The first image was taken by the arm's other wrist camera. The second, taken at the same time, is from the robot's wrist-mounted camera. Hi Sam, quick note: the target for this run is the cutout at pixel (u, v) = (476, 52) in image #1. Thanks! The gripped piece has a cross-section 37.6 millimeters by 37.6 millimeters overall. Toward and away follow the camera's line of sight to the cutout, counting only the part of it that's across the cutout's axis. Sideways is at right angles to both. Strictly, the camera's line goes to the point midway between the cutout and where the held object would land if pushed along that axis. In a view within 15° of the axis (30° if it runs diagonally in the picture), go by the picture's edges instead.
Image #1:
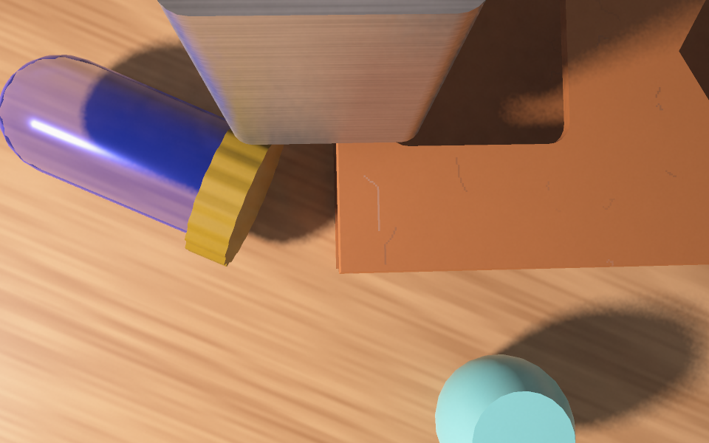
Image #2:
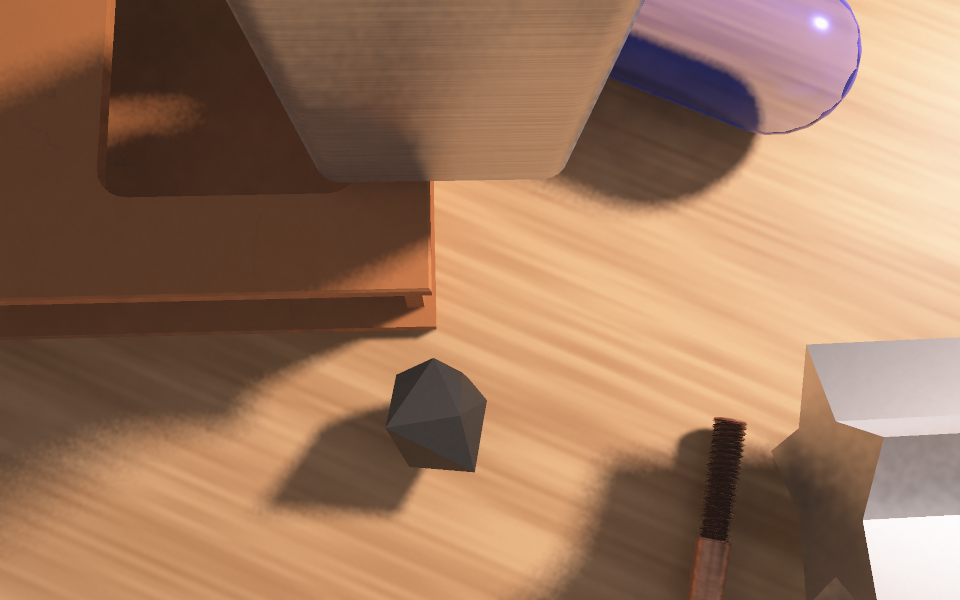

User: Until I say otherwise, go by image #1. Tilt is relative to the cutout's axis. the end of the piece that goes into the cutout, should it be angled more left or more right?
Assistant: left

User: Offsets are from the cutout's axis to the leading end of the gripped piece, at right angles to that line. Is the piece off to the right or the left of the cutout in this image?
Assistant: The left

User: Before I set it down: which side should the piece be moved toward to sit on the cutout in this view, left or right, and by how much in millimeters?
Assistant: Right, 29 millimeters

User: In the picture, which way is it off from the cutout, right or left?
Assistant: left

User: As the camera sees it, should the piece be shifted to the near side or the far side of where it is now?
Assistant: the far side

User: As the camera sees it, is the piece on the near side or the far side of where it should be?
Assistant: the near side

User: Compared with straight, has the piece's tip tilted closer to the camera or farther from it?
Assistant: Closer to the camera.

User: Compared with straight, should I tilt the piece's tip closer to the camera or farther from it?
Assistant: Farther from the camera.

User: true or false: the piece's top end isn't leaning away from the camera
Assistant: false
